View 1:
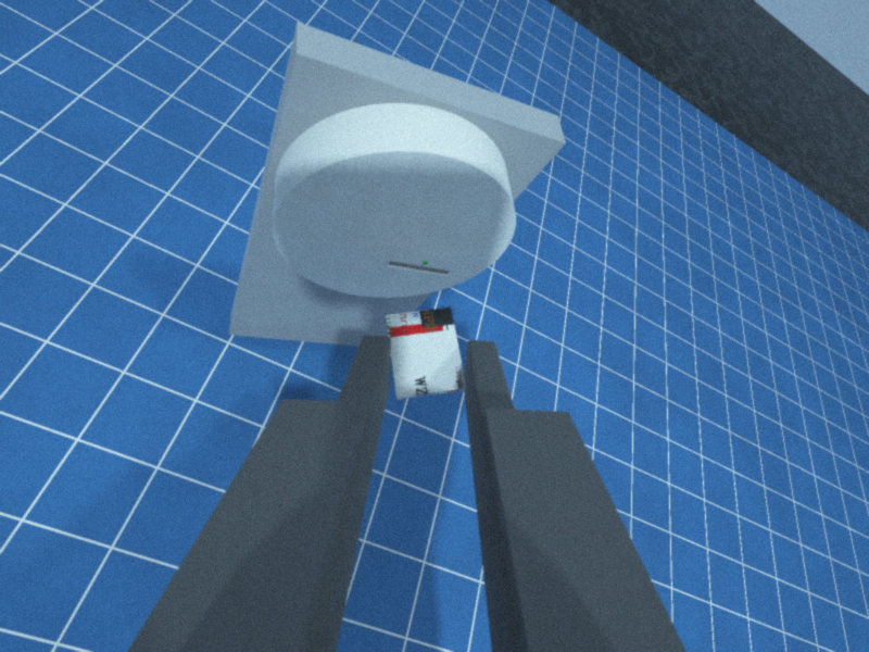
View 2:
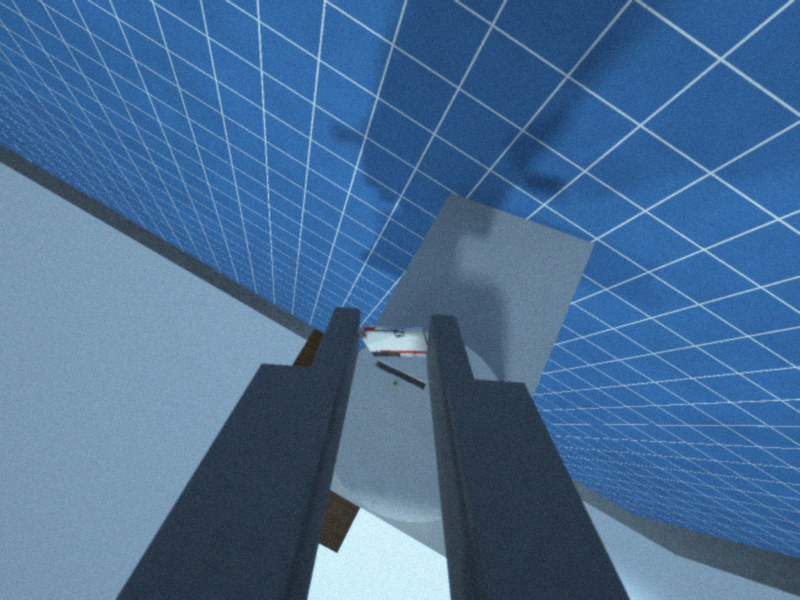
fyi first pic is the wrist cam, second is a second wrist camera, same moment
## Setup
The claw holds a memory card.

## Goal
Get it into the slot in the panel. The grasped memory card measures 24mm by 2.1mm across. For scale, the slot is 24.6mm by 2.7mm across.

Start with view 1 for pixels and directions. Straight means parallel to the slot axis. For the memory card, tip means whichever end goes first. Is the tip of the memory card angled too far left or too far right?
Too far left

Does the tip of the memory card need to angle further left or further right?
Further right

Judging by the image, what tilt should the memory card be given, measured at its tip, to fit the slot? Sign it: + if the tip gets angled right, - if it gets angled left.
3°

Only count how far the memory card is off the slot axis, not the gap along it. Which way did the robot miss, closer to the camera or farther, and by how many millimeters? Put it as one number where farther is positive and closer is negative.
+4 mm

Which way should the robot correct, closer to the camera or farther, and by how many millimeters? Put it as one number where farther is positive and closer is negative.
-4 mm

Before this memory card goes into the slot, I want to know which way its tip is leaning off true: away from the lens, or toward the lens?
Away from the lens

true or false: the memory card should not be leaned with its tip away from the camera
true

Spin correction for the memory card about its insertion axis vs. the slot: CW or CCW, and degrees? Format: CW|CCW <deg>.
CW 24

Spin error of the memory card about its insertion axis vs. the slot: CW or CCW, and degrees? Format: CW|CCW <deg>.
CCW 24

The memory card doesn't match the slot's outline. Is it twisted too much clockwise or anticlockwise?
anticlockwise

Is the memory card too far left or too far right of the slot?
left

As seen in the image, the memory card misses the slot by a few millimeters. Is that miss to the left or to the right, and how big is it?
To the left, 2 mm

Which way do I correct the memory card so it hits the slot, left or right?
right
